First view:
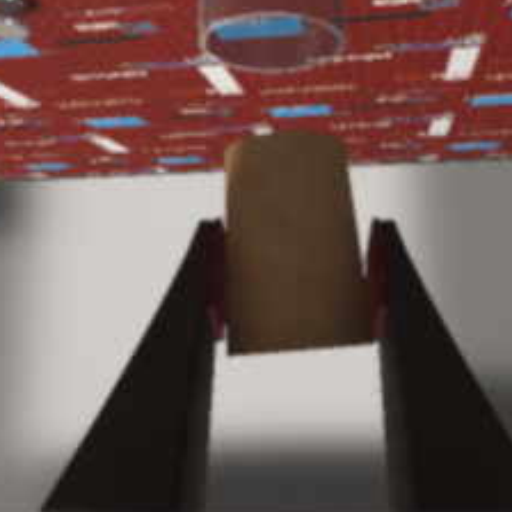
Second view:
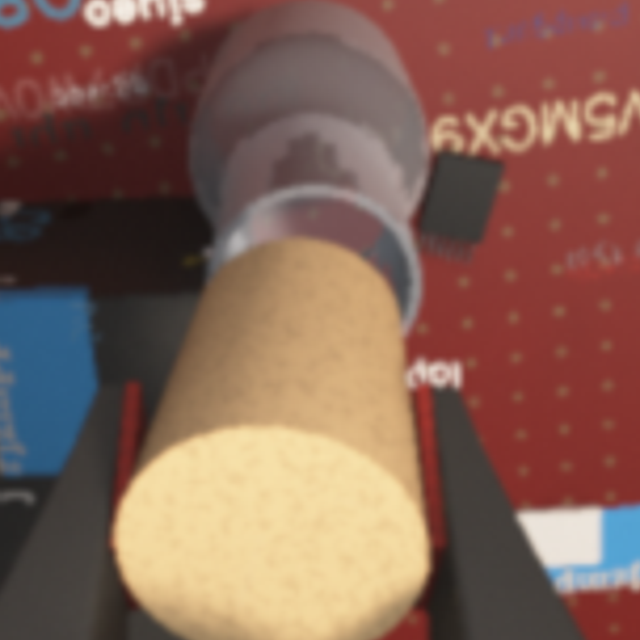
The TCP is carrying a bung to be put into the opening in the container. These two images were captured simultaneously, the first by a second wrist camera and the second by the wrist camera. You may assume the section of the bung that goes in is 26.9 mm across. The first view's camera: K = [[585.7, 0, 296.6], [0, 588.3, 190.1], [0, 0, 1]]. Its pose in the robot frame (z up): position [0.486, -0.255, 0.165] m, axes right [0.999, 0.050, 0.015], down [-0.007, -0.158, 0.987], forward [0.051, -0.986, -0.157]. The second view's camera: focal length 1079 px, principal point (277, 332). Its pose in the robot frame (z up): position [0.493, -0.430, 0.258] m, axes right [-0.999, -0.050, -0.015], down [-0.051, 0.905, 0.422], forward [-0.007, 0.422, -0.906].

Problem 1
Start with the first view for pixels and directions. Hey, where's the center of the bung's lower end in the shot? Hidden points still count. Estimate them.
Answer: (285, 152)
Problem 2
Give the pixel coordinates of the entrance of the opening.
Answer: (272, 46)
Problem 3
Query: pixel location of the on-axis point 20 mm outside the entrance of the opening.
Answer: (273, 139)
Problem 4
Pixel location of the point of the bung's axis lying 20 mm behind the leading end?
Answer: (292, 247)
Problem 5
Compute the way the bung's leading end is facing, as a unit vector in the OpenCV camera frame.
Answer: [-0.08, -0.96, 0.26]
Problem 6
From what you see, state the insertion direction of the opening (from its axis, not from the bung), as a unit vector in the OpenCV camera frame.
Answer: [-0.02, -0.99, 0.16]
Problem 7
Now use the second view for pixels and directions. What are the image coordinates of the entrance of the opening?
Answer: (313, 288)
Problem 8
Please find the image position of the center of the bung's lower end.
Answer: (298, 330)
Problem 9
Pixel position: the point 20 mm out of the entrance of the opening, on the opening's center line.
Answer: (316, 350)
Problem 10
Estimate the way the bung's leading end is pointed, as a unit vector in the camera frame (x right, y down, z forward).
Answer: [0.08, -0.51, 0.85]
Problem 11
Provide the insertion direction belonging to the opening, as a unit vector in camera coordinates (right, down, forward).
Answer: [0.02, -0.42, 0.91]
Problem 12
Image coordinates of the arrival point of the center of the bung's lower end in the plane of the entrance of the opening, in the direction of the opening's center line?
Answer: (297, 265)
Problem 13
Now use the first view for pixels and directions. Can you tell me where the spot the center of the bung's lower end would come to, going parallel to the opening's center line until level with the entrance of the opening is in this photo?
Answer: (283, 52)
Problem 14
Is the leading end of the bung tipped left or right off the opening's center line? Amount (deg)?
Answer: 4° left
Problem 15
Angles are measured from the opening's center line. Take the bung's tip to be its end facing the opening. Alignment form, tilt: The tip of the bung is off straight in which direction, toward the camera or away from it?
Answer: The tip is off straight by 6° away from the camera.
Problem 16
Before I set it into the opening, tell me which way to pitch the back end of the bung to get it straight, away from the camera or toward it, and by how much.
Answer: Away from the camera by 6°
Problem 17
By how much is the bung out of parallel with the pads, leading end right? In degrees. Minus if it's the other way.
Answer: -5
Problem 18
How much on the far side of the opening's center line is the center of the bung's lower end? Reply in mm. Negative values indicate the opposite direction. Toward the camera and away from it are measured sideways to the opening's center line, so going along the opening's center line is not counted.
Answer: 4
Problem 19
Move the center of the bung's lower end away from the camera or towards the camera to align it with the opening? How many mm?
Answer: 4 mm towards
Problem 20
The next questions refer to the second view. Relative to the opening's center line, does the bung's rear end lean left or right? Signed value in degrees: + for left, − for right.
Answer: 4
